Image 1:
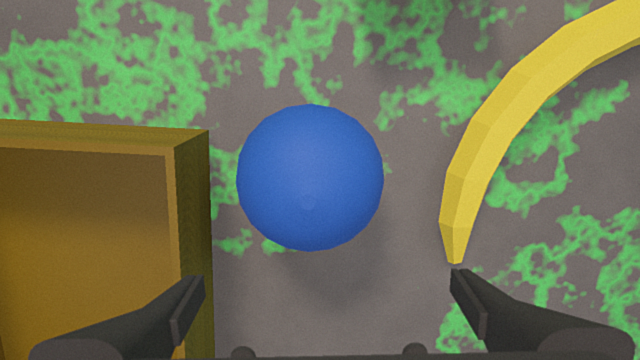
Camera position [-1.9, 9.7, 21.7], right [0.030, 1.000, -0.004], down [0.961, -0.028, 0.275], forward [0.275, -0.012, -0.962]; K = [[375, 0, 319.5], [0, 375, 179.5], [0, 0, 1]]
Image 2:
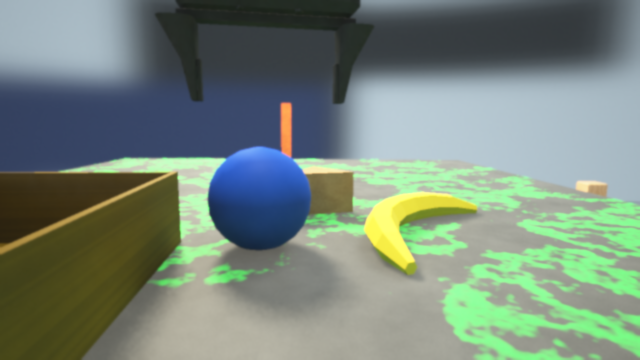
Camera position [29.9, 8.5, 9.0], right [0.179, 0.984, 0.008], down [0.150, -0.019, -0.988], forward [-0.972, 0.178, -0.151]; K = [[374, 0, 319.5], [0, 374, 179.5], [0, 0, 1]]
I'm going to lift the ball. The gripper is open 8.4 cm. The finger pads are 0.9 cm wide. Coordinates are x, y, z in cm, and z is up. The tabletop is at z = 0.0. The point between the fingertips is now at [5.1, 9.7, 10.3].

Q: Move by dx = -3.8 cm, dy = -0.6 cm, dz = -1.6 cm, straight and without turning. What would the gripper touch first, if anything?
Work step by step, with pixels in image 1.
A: Path of the gripper's tip: [326, 282] to [306, 163]
Height above the table: 10.3 cm to 8.7 cm
Nothing is in the way.
Answer: Nothing

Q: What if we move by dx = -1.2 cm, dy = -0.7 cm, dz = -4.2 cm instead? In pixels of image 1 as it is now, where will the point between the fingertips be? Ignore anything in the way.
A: [309, 208]

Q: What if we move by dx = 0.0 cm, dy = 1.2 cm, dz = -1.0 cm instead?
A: [359, 267]

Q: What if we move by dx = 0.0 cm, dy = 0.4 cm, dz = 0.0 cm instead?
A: [339, 281]

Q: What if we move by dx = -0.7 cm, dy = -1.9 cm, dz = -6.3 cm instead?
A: [285, 202]

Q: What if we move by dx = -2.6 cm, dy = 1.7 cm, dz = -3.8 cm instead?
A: [363, 178]

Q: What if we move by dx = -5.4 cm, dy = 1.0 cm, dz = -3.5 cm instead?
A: [349, 113]
